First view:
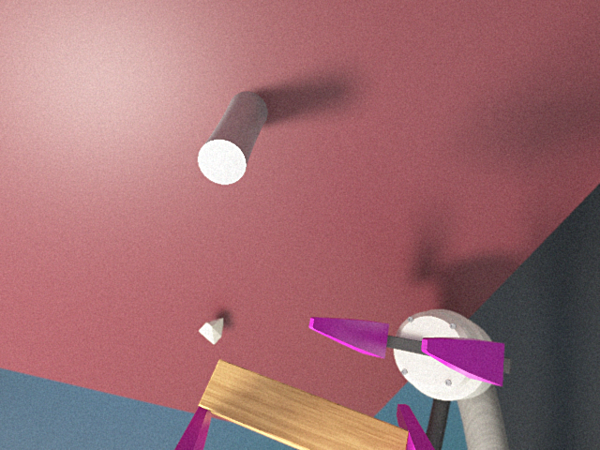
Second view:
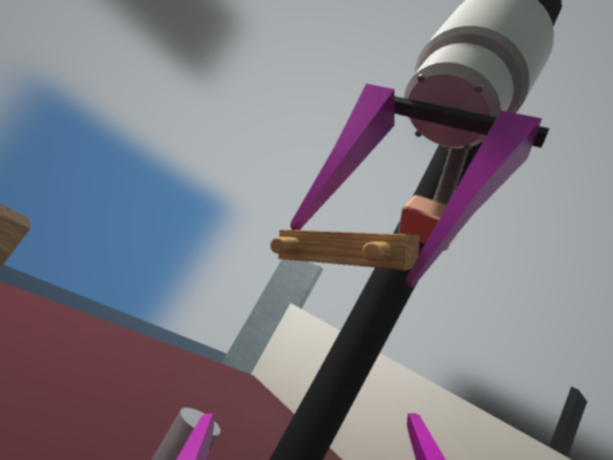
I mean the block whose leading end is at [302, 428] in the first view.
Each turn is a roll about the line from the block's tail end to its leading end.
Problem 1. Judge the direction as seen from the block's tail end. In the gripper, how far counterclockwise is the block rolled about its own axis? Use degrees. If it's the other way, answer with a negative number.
-20
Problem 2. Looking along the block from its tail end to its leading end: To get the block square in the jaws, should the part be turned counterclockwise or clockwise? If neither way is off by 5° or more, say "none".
counterclockwise
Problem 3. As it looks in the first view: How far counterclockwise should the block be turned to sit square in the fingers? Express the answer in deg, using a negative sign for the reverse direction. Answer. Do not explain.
20
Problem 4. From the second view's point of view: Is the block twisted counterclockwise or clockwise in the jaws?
counterclockwise
